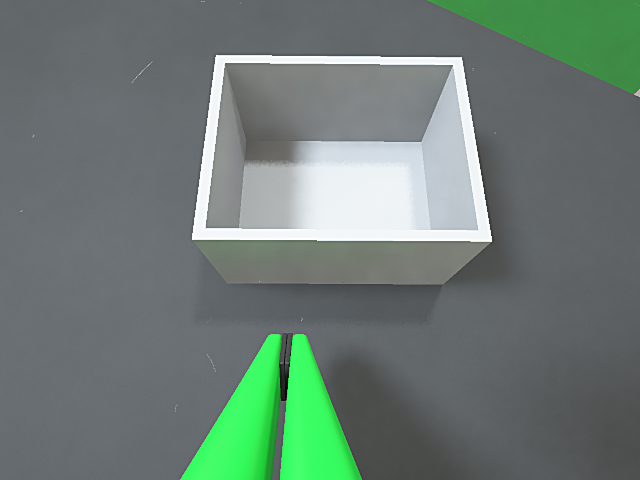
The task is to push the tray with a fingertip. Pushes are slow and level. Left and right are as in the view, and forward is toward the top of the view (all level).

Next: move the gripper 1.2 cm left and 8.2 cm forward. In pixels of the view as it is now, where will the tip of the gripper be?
(264, 153)

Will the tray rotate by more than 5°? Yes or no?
Yes

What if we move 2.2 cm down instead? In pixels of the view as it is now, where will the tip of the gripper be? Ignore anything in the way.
(291, 356)

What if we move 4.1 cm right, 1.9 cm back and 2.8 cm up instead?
(430, 412)

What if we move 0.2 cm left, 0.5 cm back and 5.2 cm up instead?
(262, 348)

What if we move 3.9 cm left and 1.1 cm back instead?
(172, 386)

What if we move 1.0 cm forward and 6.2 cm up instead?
(270, 271)
